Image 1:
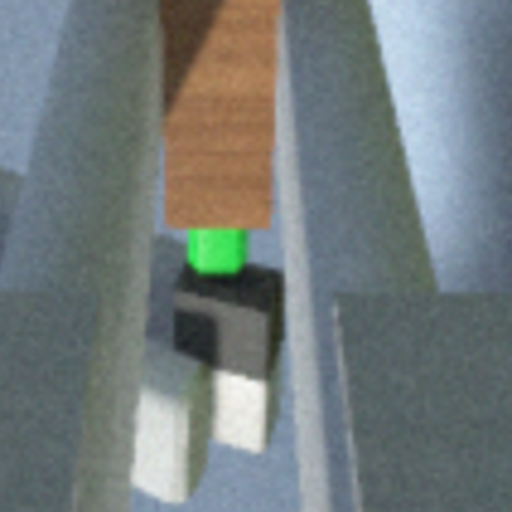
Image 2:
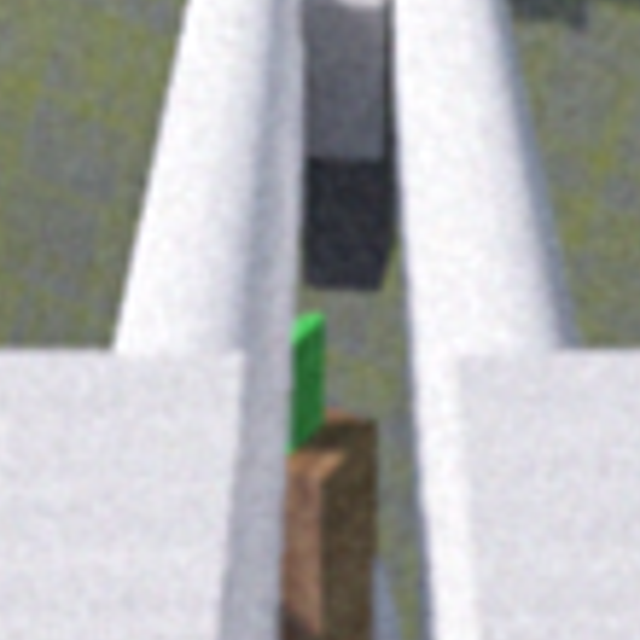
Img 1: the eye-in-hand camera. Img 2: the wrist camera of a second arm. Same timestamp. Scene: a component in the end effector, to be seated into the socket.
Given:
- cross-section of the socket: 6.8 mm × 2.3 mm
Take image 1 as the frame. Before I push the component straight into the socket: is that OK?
Not yet. Roll the component 18.7° clockwise, as seen from its back end. Shift the component 1.3 mm right and 4.0 mm away from the camera. Then push it straight in.
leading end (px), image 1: (217, 264)
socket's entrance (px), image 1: (230, 277)
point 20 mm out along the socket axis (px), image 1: (232, 135)
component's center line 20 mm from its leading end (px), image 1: (218, 114)
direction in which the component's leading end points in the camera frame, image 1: [-0.01, 0.78, 0.63]
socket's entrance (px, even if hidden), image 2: (351, 262)
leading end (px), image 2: (299, 328)
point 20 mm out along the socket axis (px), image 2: (349, 481)
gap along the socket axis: 6.2 mm
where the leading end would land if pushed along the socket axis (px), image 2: (298, 258)
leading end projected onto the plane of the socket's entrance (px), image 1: (217, 306)

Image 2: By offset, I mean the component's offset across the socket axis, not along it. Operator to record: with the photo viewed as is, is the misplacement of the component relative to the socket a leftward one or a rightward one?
Leftward

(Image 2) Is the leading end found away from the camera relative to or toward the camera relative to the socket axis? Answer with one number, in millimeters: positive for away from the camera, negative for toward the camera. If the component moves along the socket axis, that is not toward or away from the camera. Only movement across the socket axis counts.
0.7
